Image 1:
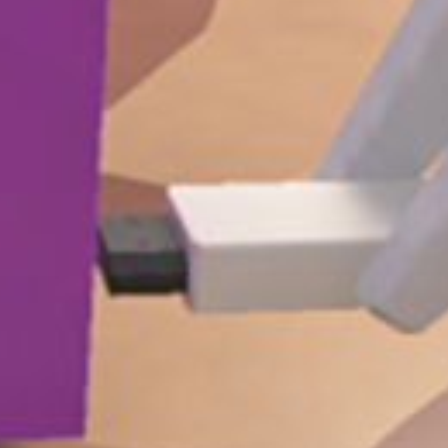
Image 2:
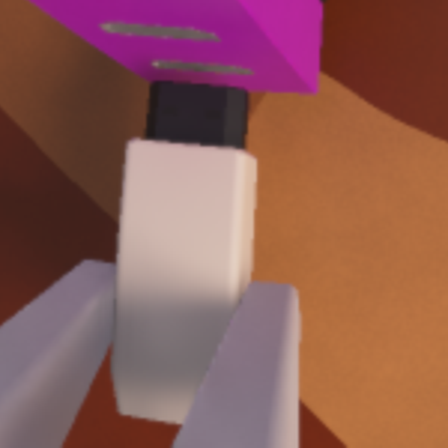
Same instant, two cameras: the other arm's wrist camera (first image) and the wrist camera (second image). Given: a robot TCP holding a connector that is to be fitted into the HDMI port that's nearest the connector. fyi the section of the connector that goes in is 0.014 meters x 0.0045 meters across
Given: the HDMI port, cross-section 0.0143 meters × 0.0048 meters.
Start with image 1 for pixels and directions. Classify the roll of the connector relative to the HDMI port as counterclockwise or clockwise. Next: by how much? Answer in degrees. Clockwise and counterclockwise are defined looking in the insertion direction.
0°
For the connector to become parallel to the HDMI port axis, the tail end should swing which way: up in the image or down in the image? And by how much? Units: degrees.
0°
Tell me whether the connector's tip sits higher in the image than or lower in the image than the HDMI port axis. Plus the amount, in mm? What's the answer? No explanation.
0.0 mm
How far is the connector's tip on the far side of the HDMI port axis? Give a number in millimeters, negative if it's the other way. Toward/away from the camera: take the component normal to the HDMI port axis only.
0.0
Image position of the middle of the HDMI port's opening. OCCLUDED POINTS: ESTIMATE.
(74, 252)
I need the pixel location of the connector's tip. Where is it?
(98, 251)
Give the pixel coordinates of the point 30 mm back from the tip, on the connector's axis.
(360, 243)
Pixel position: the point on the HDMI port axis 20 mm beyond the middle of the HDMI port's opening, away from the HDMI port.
(249, 247)
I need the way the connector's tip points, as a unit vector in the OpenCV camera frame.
[-1.00, 0.03, -0.04]
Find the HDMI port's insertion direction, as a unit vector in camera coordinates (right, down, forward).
[-1.00, 0.03, -0.04]
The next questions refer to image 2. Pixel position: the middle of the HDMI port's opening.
(200, 67)
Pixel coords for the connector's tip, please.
(198, 85)
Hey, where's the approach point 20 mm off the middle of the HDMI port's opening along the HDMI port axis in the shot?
(188, 206)
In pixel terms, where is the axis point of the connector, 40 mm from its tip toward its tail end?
(180, 366)
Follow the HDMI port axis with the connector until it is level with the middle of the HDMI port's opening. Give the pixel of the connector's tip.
(200, 67)
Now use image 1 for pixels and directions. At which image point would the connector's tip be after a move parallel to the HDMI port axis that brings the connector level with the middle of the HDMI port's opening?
(74, 252)
